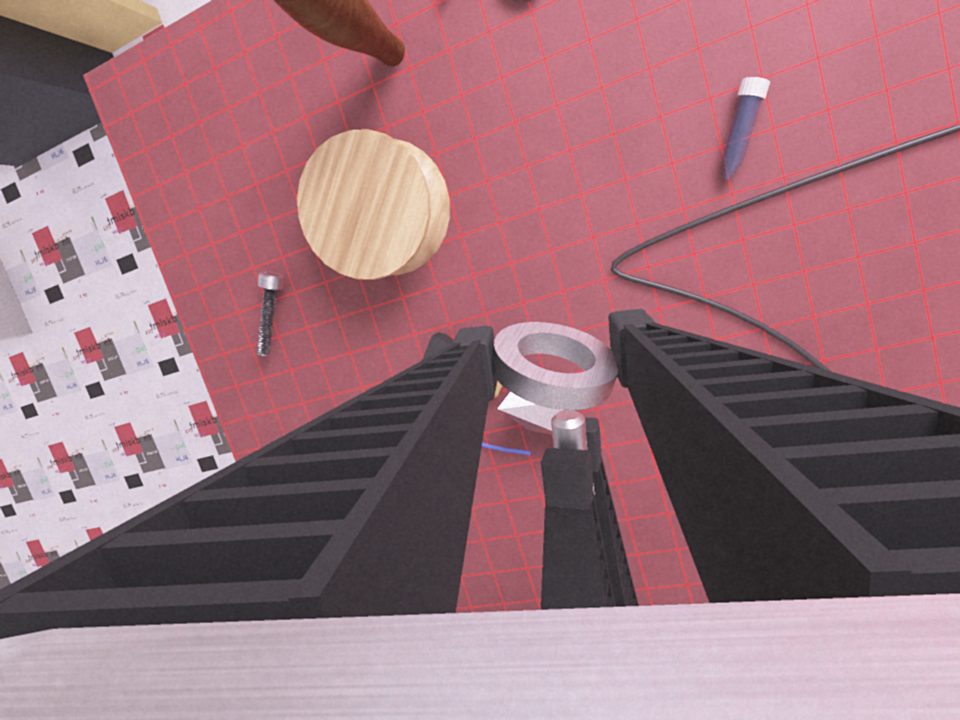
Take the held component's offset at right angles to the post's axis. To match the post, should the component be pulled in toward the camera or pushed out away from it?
Pushed out
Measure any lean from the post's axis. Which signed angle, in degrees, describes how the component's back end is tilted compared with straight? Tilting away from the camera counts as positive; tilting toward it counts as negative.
-6°
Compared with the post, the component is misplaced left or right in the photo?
Left
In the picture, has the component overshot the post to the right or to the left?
It has overshot to the left.
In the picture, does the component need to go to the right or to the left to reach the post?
It needs to go to the right.
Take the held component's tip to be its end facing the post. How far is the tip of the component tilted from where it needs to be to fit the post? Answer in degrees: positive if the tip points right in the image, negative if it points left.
-17°
